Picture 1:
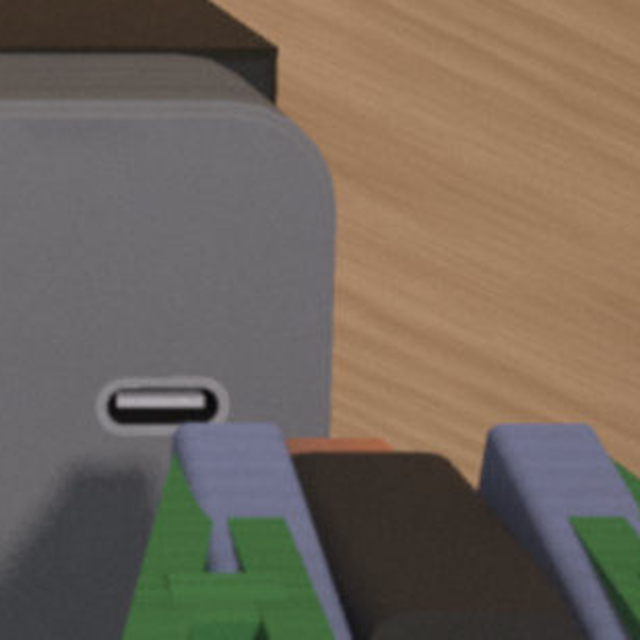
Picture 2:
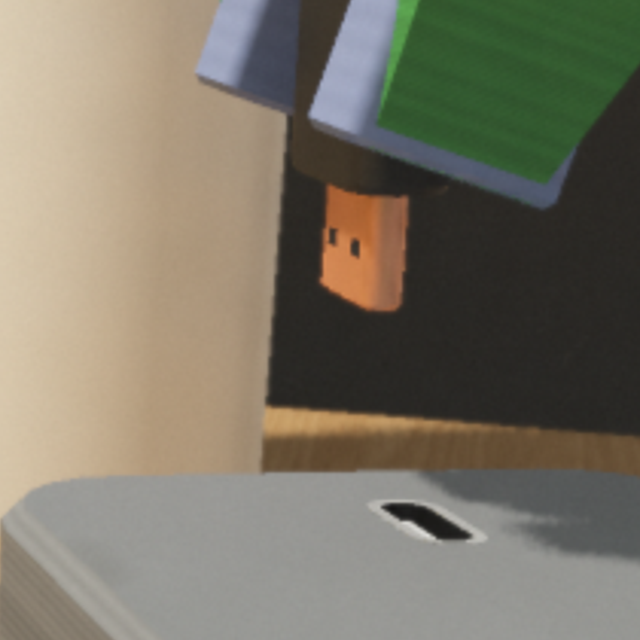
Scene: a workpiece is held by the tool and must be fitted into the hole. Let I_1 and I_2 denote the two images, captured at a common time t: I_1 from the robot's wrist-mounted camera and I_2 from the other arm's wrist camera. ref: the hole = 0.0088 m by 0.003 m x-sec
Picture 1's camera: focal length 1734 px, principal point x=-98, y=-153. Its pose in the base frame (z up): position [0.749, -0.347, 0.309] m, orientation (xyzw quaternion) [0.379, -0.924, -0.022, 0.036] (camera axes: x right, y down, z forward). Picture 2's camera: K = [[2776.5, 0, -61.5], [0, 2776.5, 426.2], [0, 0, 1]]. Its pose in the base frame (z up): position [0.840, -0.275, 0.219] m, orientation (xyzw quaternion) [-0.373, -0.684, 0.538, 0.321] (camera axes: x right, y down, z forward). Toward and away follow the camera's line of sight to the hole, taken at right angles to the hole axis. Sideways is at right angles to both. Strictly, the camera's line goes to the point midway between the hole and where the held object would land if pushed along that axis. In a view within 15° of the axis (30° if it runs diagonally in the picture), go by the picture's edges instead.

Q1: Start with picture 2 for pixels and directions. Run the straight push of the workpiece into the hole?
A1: Not yet. Move the workpiece 4.7 mm right and 8.6 mm towards the camera. Then guide it straight in.
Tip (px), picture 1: x=332, y=453
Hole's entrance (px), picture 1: x=162, y=406
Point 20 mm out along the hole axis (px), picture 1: x=223, y=525
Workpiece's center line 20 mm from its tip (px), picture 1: x=425, y=589
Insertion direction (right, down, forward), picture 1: [-0.05, -0.07, 1.00]
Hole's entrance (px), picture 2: x=426, y=522
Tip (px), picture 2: x=360, y=297
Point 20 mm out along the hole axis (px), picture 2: x=453, y=172
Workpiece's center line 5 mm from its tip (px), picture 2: x=365, y=213
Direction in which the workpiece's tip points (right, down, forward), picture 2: [-0.03, 0.97, 0.24]
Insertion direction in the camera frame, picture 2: [-0.04, 0.98, 0.22]
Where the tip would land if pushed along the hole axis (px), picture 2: x=347, y=481
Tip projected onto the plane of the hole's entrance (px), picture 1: x=289, y=392
